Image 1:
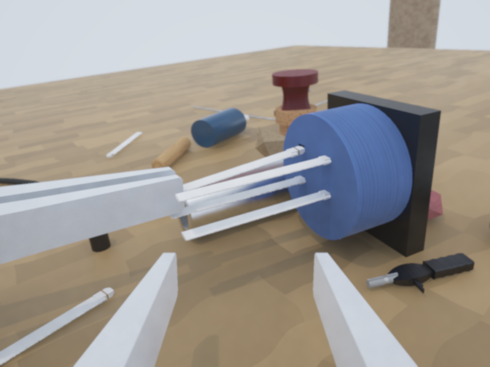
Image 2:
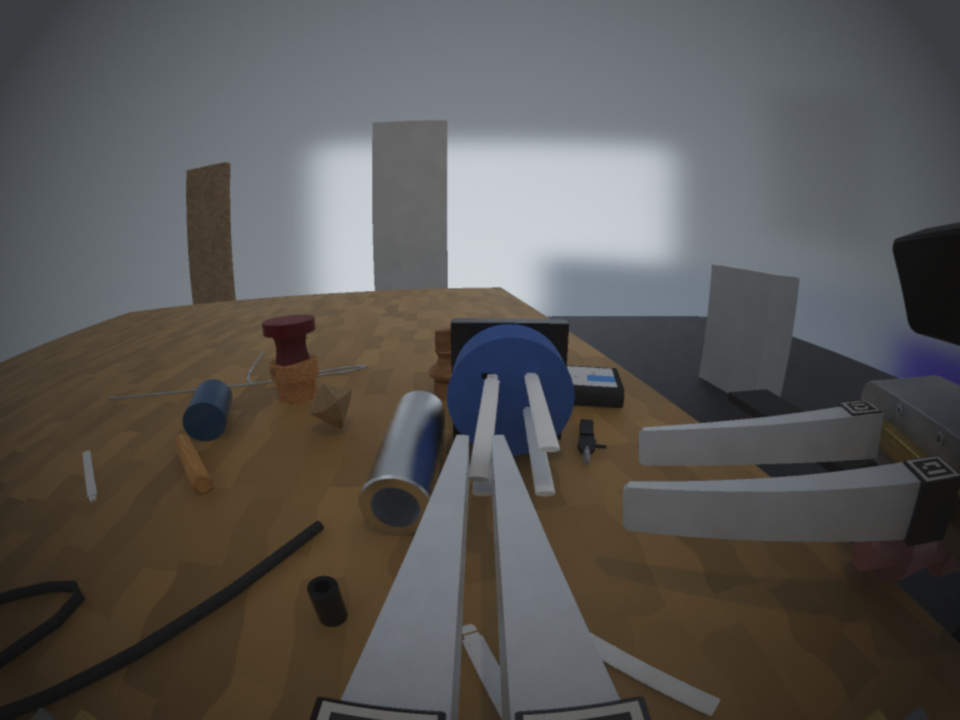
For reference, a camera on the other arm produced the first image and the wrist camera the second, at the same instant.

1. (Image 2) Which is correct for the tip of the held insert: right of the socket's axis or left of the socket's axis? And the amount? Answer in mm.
Right, 2.9 mm

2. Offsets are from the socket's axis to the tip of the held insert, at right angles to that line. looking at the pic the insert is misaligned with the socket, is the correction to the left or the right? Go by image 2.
to the left

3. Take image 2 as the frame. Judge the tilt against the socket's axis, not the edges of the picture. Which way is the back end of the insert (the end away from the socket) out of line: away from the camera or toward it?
Away from the camera

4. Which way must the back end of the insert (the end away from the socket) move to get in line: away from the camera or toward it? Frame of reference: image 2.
Toward it

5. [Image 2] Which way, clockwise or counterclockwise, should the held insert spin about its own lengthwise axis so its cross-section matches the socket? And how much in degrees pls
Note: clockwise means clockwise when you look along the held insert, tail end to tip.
Counterclockwise, 2°

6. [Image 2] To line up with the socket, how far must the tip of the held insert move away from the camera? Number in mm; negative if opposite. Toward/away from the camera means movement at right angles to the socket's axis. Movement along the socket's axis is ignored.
0.3

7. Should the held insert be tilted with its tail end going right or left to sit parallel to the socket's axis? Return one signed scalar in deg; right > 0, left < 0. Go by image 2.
3

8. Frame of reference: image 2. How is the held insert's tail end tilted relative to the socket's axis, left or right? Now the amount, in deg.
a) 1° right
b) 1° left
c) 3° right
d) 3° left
d
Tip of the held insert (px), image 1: [303, 148]
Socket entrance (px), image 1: [301, 147]
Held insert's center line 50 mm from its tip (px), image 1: [210, 179]
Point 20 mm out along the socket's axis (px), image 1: [267, 155]
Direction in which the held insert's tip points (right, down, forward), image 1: [0.91, -0.31, 0.27]
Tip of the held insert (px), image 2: [492, 376]
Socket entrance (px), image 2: [486, 375]
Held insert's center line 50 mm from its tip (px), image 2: [485, 432]
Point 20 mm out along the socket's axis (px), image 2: [486, 390]
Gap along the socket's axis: 0.9 mm
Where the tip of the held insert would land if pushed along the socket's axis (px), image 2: [492, 375]
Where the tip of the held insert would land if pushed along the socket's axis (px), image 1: [304, 148]

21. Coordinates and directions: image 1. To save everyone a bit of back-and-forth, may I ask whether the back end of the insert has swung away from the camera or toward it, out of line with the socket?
Away
